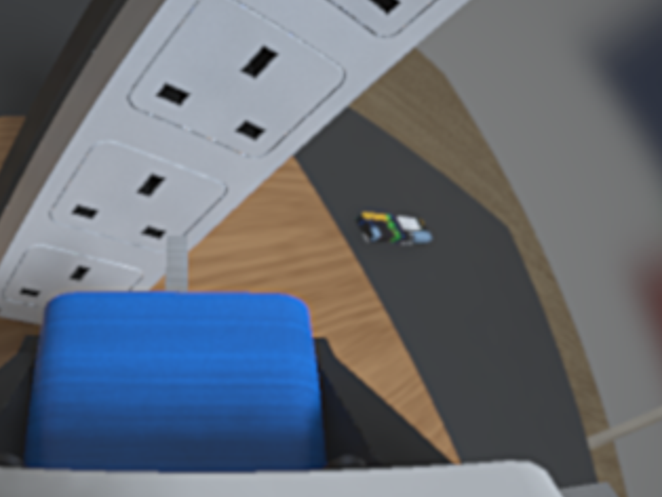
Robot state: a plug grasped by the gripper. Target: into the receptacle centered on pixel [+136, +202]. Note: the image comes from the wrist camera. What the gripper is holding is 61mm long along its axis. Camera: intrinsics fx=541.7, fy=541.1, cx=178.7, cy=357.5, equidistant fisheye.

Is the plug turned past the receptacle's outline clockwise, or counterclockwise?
counterclockwise
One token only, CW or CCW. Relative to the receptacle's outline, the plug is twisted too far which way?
CCW
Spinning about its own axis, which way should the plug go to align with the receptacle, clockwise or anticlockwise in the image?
It should go clockwise.
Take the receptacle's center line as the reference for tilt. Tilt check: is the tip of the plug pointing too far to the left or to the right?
right
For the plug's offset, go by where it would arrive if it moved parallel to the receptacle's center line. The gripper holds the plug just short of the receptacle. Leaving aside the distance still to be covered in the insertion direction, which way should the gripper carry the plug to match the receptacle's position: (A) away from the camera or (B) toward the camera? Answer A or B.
A
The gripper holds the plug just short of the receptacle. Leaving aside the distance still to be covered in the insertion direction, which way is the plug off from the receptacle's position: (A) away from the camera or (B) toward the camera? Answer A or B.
B
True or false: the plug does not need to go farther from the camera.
False
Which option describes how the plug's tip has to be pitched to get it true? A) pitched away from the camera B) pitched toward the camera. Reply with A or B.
B
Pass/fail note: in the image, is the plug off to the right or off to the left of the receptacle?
Off to the right
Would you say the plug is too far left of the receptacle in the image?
No
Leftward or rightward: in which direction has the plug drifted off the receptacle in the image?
Rightward
